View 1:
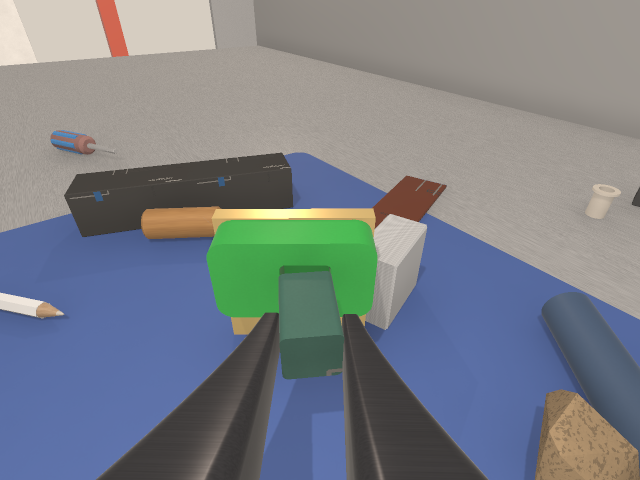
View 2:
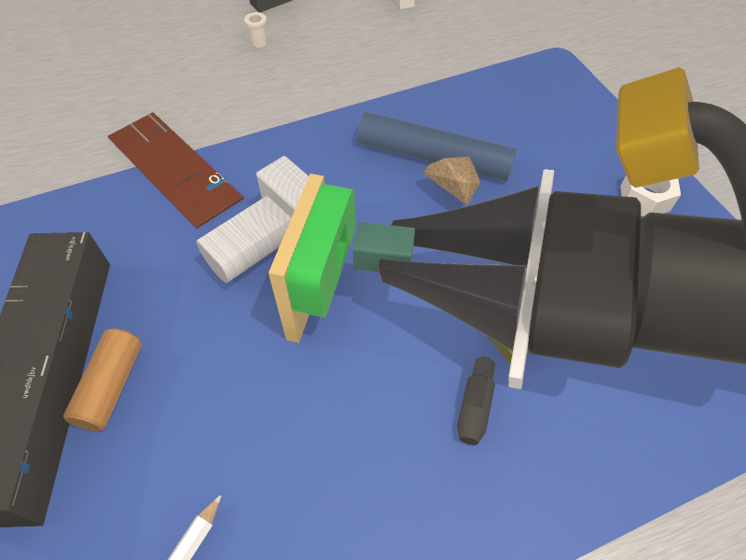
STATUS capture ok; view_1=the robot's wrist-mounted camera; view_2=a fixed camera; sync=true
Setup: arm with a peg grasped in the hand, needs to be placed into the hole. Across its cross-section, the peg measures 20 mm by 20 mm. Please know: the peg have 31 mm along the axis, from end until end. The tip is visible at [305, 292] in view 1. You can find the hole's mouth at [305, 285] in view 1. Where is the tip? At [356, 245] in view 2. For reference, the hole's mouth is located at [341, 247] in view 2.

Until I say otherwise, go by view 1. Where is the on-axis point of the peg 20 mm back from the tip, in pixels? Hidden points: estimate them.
[309, 332]

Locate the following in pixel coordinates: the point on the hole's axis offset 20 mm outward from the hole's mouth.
[304, 321]

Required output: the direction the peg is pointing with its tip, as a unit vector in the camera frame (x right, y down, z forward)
[-0.10, -0.56, 0.82]

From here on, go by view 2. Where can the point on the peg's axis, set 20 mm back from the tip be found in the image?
[392, 249]

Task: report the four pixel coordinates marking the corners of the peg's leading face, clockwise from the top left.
[358, 219], [359, 242], [353, 270], [352, 249]

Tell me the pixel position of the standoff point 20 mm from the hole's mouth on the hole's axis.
[376, 254]

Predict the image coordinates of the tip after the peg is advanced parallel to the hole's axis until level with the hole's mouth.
[341, 242]

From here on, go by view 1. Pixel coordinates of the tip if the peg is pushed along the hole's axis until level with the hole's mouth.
[306, 278]

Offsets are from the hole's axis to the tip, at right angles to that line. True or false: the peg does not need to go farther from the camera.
False

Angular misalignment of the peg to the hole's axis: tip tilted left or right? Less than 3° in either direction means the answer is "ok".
Left
